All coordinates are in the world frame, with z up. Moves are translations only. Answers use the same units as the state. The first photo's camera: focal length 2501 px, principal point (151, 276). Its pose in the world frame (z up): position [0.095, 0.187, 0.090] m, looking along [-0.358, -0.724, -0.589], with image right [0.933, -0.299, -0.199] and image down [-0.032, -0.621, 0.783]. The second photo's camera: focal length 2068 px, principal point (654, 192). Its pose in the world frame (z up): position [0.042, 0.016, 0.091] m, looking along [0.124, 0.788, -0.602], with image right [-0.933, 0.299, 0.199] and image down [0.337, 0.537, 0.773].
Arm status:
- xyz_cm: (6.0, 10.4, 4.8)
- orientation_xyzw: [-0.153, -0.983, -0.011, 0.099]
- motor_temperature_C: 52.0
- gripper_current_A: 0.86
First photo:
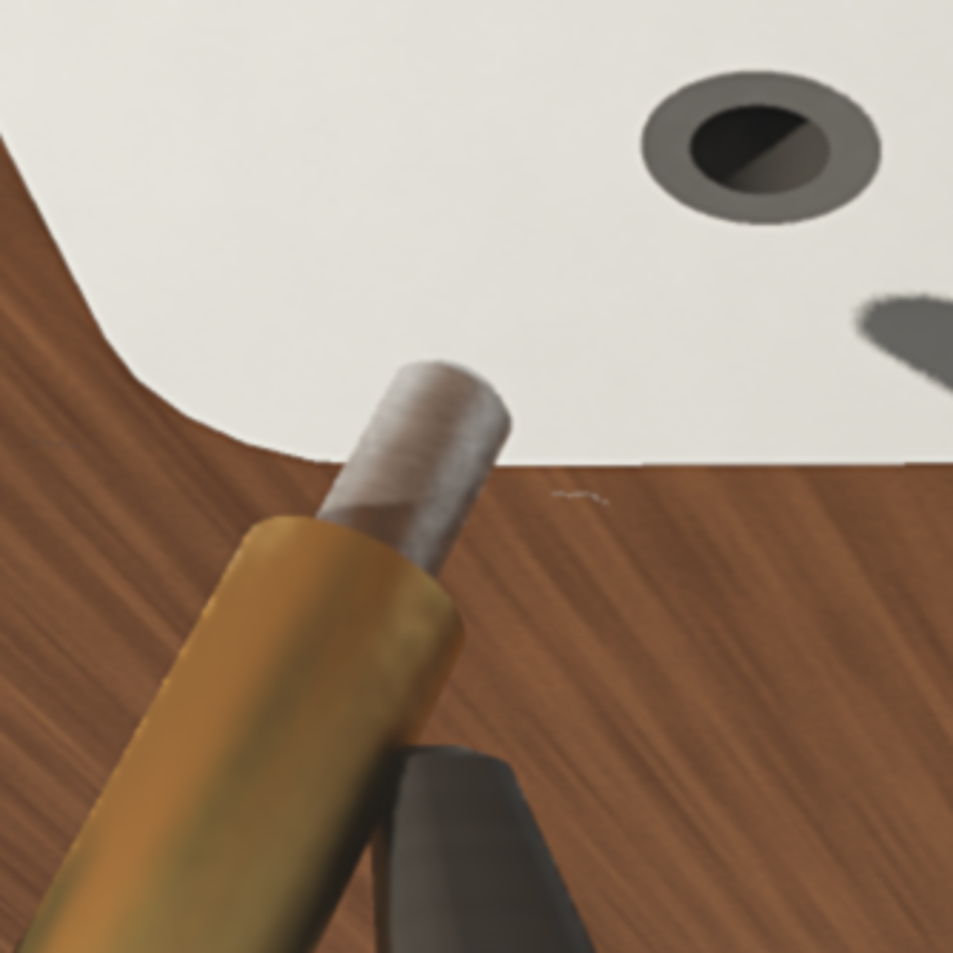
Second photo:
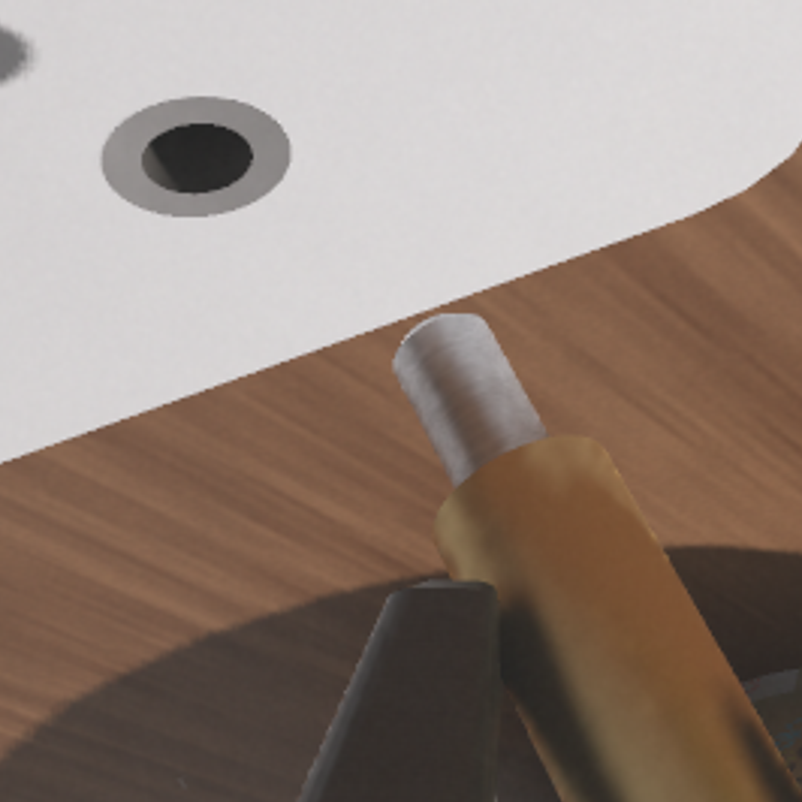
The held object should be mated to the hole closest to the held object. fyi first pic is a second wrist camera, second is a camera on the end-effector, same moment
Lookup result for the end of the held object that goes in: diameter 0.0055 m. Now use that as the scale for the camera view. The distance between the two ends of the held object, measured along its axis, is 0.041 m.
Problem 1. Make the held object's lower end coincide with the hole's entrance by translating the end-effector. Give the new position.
(7.1, 10.1, 3.3)

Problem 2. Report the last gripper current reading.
0.86 A

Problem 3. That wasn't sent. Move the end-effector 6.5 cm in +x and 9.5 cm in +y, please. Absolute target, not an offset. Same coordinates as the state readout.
(12.5, 19.9, 4.8)
